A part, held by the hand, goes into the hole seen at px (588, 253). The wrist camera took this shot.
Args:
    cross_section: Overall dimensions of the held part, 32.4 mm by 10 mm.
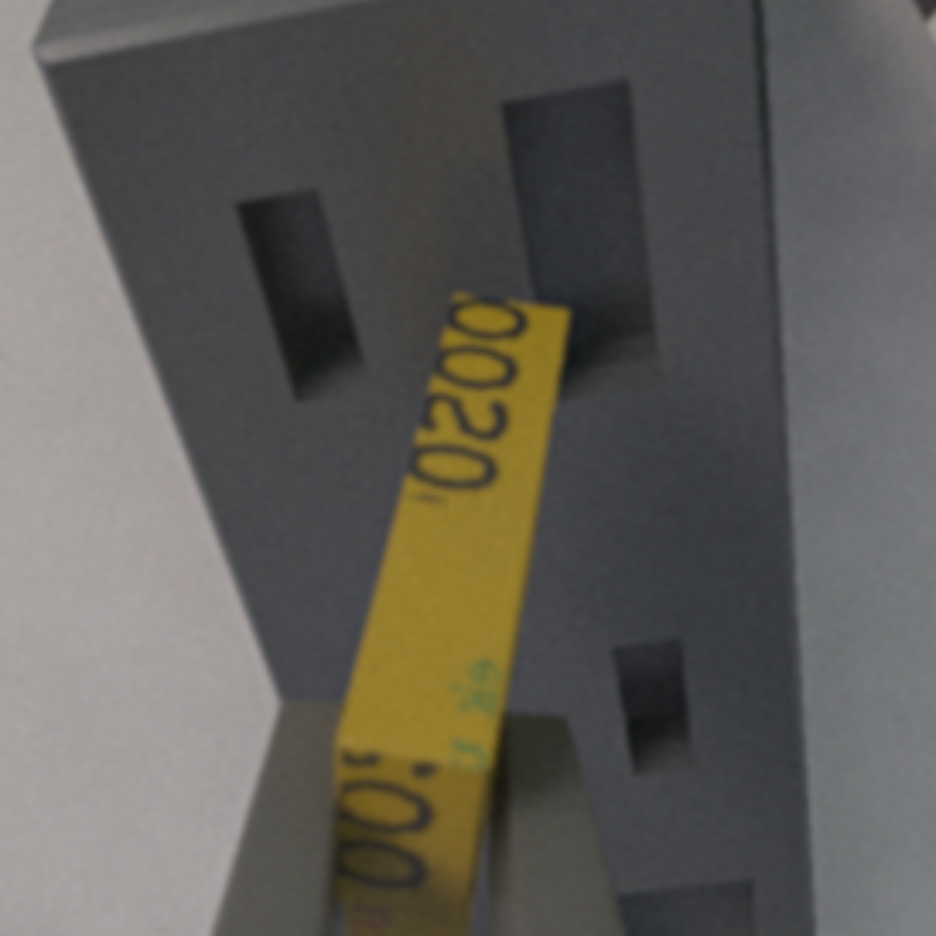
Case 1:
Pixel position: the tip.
x=495, y=440

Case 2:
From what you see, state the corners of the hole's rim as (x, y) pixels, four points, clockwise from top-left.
x=499, y=102, x=629, y=78, x=665, y=385, x=552, y=403

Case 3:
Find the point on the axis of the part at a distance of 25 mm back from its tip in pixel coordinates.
x=455, y=634

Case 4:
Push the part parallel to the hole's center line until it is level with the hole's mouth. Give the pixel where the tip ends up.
x=491, y=368

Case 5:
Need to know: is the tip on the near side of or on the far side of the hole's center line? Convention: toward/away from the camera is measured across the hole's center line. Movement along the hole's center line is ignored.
Far side

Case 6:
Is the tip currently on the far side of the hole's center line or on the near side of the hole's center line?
Far side

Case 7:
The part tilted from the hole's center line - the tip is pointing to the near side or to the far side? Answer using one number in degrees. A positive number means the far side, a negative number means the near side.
-1

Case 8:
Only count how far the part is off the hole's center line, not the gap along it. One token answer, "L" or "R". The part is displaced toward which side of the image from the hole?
L

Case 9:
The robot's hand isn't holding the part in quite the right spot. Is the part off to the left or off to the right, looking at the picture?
It's off to the left.

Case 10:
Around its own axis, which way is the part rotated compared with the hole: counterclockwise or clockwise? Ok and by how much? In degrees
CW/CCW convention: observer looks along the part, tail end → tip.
14 degrees clockwise

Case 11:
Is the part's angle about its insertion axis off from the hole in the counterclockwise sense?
No.

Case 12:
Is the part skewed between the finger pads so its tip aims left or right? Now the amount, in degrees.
8 degrees right

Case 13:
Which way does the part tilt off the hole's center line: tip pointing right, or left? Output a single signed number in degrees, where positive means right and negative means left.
10
